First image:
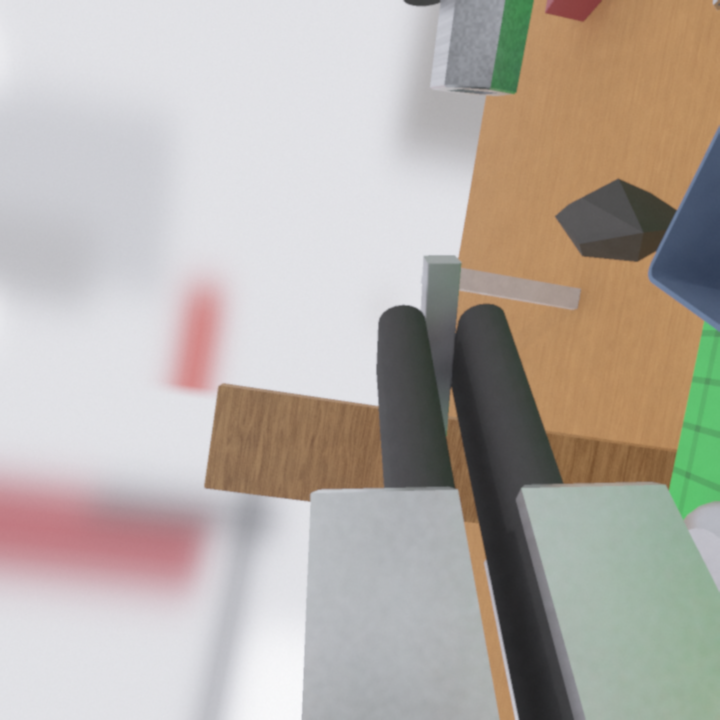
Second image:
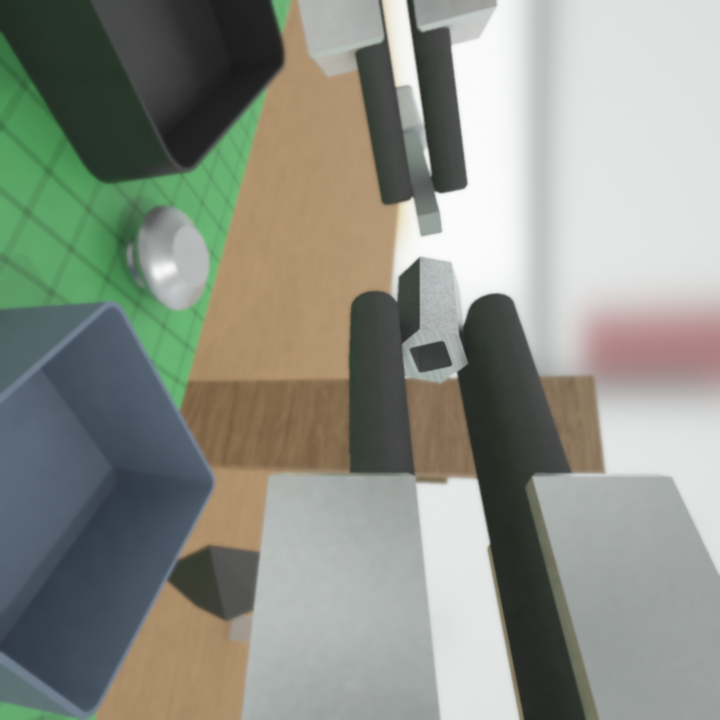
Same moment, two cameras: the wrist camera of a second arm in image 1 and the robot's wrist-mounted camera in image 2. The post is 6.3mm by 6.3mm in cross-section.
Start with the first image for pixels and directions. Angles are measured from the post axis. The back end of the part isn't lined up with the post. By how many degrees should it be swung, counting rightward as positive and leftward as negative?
-5°
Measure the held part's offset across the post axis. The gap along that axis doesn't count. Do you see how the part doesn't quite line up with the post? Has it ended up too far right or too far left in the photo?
It's ended up too far right.
